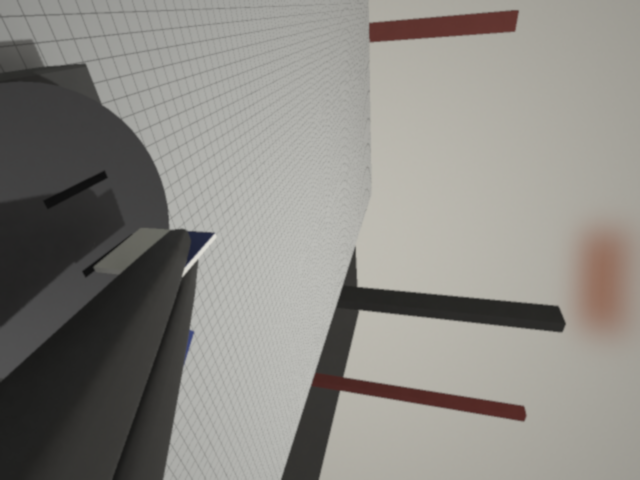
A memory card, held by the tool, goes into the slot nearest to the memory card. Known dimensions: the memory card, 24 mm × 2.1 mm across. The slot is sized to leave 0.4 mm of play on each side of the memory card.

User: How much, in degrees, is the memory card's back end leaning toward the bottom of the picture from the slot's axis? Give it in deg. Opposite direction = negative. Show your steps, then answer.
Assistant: Leading end at [119, 248]
30 mm back along its center line: [193, 254]
If it were straight, that would be at [193, 254]
The difference has a component of 0.0 px toward the bottom of the picture
At about 2.99 px/mm, that's 0.0 / 2.99 = 0.0 mm
Its back end leans asin(0.0 / 30) = 0° that way
So: 0
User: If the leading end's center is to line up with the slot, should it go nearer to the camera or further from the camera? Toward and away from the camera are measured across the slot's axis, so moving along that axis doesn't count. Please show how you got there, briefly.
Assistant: Leading end at [119, 248], slot at [110, 254]
Gap along the axis ≈ 6.8 mm
Pushed straight in, it lands at [103, 247]
Its miss has a component of 7.4 px nearer to the camera
Scale that way ≈ 2.3 px/mm
Offset = 7.4 / 2.3 = 3.2 mm
So: Further
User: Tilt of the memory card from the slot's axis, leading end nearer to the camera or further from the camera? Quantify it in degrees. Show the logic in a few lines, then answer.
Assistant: If it were straight, the memory card would be seen about 46° from end-on
It's seen about 46° from end-on
Its back end leans 46 - 46 = 0°
So: 0 degrees
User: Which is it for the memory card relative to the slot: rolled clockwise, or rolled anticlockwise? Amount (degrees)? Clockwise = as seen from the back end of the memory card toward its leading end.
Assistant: 3 degrees anticlockwise
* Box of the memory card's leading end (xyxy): [92, 227, 142, 272]
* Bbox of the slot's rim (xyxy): [81, 233, 134, 278]
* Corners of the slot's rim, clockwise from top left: [81, 271], [132, 233], [134, 239], [85, 278]
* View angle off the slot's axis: 45 degrees
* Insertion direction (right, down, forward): [-0.97, -0.06, 0.24]
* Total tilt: 0 degrees
